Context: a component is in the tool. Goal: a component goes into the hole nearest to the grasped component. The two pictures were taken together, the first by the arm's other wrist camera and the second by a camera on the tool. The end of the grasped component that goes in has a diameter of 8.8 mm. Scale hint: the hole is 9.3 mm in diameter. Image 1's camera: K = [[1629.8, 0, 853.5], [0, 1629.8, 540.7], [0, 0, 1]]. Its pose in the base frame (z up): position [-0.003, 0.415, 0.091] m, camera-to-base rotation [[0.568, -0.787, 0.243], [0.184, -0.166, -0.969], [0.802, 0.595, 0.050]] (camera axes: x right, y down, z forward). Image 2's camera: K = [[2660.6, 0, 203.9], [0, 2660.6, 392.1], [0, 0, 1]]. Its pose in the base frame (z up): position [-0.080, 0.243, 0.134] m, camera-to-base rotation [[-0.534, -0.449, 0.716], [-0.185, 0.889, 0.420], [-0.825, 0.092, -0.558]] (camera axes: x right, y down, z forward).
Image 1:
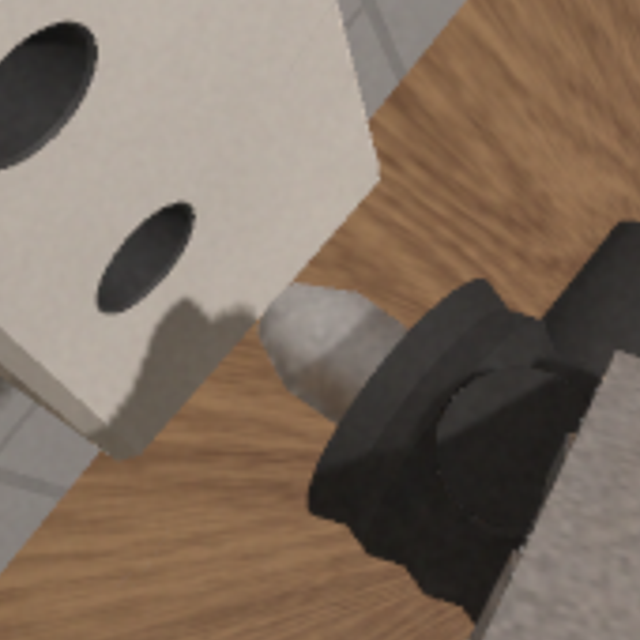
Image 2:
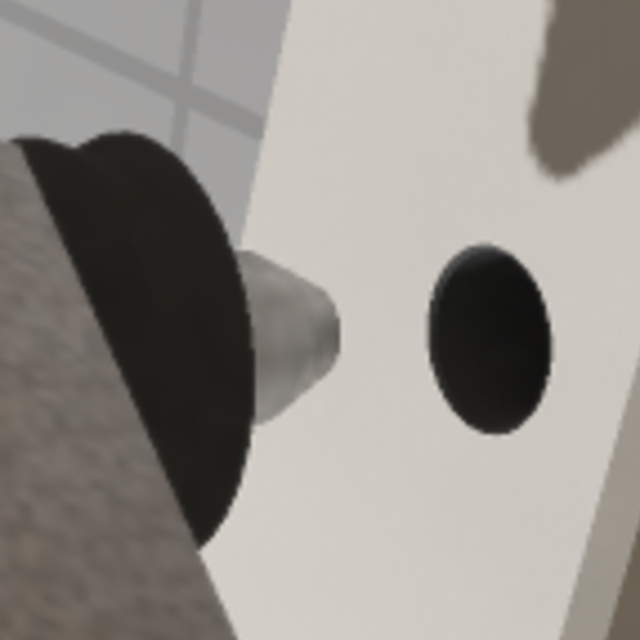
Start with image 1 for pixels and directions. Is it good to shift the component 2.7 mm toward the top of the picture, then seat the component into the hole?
Not yet. That move goes the wrong way. Shift the component 2.7 mm toward the bottom of the picture. Then push it straight in.
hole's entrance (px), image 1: (146, 258)
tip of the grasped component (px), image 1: (279, 310)
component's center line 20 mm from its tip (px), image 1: (504, 471)
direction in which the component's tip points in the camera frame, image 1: [-0.81, -0.58, -0.04]
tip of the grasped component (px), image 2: (312, 330)
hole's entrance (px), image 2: (487, 340)
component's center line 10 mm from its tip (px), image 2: (145, 349)
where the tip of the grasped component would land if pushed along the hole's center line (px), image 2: (456, 316)
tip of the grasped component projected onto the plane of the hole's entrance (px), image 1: (172, 231)
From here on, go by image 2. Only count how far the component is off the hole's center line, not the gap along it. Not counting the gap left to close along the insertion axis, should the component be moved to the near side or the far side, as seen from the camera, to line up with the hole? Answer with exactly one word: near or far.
near
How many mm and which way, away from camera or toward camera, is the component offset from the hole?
2.3 mm away from the camera.
